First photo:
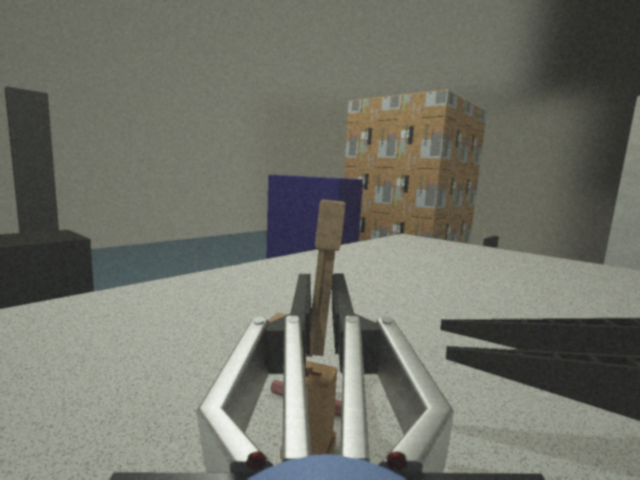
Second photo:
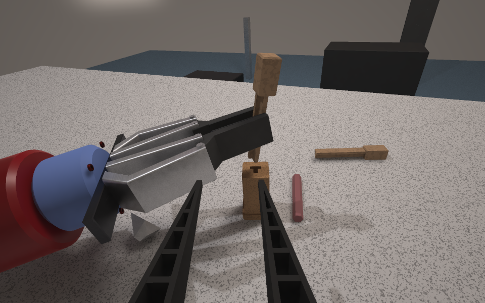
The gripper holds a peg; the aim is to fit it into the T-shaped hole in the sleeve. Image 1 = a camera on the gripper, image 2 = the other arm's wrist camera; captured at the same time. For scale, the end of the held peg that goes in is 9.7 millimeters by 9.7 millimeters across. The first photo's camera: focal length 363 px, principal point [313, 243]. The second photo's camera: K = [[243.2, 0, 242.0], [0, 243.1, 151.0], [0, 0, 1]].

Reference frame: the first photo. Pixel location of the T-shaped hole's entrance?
[312, 372]

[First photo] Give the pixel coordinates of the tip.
[315, 354]

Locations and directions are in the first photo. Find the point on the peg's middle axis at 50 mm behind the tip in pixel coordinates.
[324, 268]

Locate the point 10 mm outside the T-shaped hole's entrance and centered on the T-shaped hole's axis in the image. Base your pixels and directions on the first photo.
[313, 357]

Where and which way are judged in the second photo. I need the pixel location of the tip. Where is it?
[254, 159]

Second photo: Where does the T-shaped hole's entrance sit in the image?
[255, 169]

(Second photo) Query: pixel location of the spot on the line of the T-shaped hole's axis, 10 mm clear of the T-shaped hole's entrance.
[255, 160]

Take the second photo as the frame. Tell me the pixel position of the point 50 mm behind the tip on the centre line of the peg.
[261, 107]

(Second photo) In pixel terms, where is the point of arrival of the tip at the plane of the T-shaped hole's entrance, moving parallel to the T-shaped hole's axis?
[254, 170]

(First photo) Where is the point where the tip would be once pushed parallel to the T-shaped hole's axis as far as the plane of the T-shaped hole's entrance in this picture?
[314, 373]

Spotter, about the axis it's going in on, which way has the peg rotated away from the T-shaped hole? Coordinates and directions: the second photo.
Counterclockwise

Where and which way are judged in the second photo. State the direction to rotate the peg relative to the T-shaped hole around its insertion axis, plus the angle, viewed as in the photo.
clockwise, 18°

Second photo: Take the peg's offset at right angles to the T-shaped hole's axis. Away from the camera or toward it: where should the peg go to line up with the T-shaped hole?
Away from it

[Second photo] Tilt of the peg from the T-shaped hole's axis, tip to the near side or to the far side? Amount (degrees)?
Far side, 1°

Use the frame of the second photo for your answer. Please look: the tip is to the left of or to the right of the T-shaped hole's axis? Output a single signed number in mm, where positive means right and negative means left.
-0.7

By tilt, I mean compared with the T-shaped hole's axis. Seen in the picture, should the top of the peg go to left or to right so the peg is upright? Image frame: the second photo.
left
